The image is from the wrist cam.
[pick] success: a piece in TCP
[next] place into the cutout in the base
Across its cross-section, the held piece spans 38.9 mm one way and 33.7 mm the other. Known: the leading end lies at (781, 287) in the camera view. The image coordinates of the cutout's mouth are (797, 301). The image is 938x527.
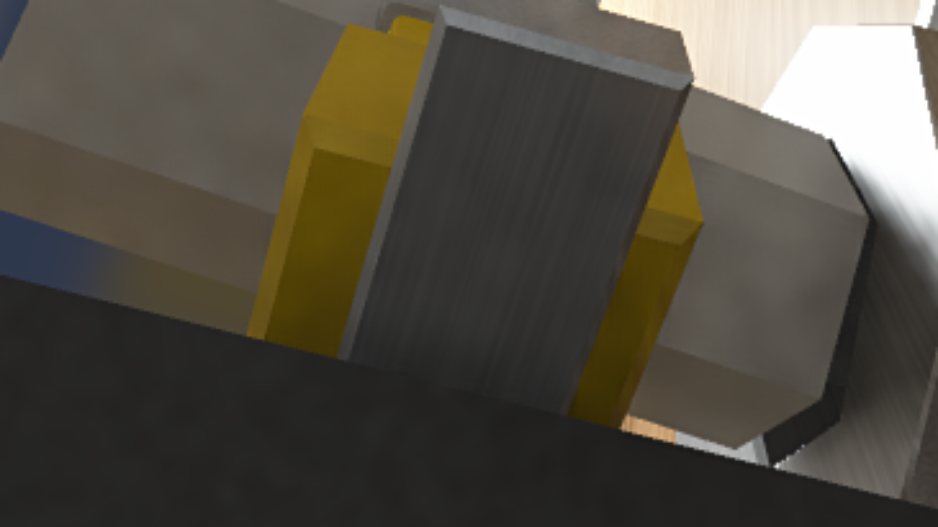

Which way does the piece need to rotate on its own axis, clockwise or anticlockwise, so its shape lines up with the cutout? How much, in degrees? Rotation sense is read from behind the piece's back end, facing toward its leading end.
0°
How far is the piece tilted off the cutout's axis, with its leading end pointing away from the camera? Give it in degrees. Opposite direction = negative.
4
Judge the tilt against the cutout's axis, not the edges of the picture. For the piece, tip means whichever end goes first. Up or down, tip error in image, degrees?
Down 4°
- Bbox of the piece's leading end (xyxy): [713, 144, 863, 444]
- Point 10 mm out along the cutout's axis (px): (720, 280)
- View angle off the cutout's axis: 68°
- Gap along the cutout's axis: 3 mm
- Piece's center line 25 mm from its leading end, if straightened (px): (584, 235)
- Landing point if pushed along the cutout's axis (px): (802, 293)
